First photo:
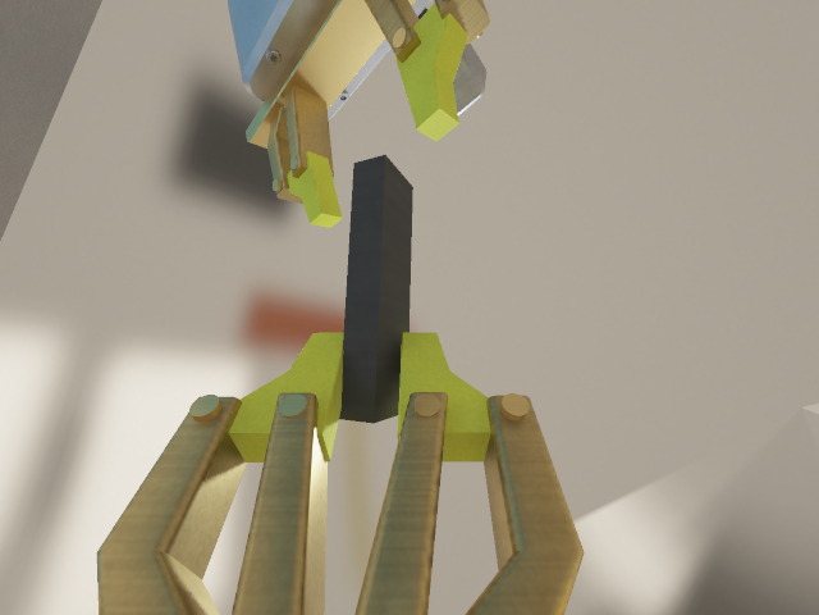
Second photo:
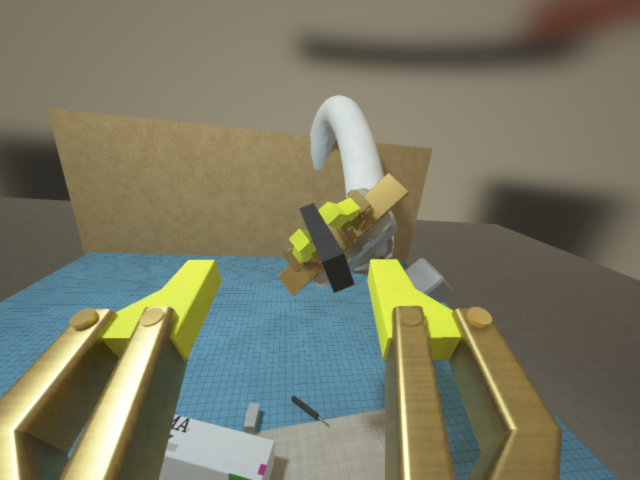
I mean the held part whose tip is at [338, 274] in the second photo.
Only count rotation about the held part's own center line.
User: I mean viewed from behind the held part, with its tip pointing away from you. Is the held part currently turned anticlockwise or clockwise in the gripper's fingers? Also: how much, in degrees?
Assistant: 24 degrees anticlockwise

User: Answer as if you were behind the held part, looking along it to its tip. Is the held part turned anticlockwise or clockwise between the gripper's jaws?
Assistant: Anticlockwise

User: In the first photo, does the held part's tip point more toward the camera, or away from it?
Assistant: Away

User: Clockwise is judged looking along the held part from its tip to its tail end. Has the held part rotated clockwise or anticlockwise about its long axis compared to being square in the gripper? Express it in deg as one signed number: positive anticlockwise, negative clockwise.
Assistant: -24

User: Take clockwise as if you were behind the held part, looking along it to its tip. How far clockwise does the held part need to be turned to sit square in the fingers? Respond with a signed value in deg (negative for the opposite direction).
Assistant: 24
